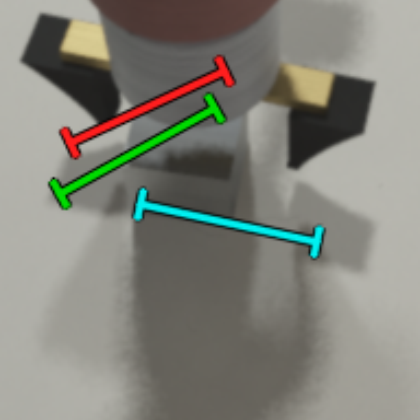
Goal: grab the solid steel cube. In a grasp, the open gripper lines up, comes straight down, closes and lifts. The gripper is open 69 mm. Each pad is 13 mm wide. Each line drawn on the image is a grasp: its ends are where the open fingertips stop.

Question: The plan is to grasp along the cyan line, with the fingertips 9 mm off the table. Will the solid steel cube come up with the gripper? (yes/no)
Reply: no
